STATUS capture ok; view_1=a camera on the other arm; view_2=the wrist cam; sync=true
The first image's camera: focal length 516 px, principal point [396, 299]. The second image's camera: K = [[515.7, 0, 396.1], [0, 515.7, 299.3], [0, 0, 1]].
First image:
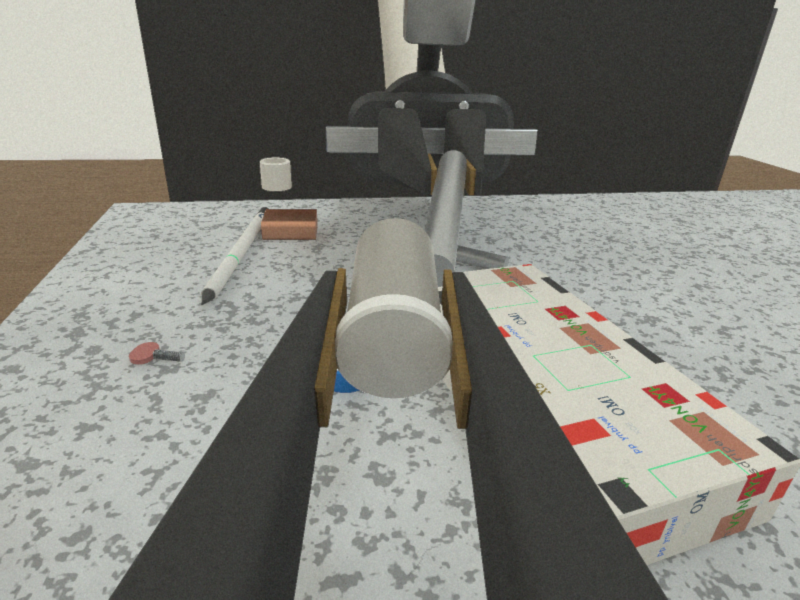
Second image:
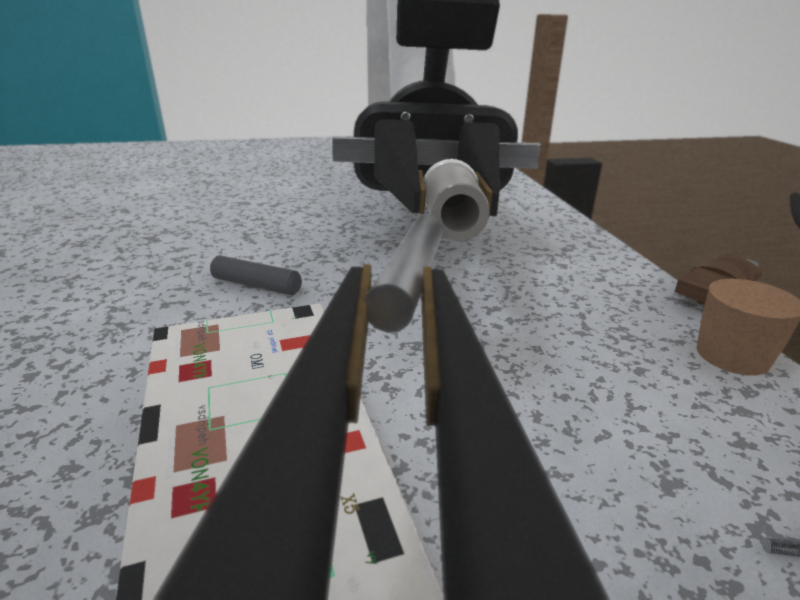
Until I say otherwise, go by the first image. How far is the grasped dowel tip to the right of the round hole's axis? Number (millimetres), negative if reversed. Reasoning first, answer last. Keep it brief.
Tip at [434, 271], round hole at [394, 252]
Gap along the axis ≈ 0.9 mm
Pushed straight in, it lands at [434, 273]
Its miss has a component of 38.9 px to the right
Scale that way ≈ 4.15 px/mm
Offset = 38.9 / 4.15 = 9.4 mm
Final answer: +9.4
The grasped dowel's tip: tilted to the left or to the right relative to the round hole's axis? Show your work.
Tip at [434, 271]
50 mm back along its center line: [449, 186]
If it were straight, that would be at [425, 194]
The difference has a component of 23.7 px to the right
At about 3.09 px/mm, that's 23.7 / 3.09 = 7.7 mm
Its rear end leans asin(7.7 / 50) = 9° that way, so its tip points to the left
Final answer: Left
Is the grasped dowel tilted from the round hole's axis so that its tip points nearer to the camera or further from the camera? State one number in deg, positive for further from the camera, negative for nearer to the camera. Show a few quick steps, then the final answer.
Tip at [434, 271]
50 mm back along its center line: [449, 186]
If it were straight, that would be at [425, 194]
The difference has a component of 7.0 px nearer to the camera
At about 2.93 px/mm, that's 7.0 / 2.93 = 2.4 mm
Its rear end leans asin(2.4 / 50) = 3° that way, so its tip points further from the camera
Final answer: +3
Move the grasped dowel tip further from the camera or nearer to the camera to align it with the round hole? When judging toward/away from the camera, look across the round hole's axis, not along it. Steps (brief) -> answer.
The first image: tip at [434, 271], round hole at [394, 252]
The second image: tip at [427, 230], round hole at [460, 213]
Let g be the gap along the axis, d the offset away from the first image's camera, and s the offset to the right in the first image
s ≈ 9.4 mm
In the first image it looks -4.4 mm out along the axis: 0.47 g - 0.88 d + 0.07 s = -4.4
In the second image it looks 0.8 mm out along the axis: 0.27 g + 0.83 d - 0.49 s = 0.8
Solving: g = 0.9 mm, d = 6.2 mm
Final answer: Nearer
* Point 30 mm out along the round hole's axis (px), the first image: [395, 203]
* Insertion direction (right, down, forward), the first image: [0.00, 0.55, -0.84]
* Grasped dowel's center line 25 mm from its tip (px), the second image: [417, 249]
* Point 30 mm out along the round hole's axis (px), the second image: [471, 242]
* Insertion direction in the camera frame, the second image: [0.01, -0.40, 0.92]
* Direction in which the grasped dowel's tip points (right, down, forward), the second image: [0.16, -0.34, 0.93]
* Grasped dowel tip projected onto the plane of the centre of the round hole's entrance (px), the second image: [427, 229]
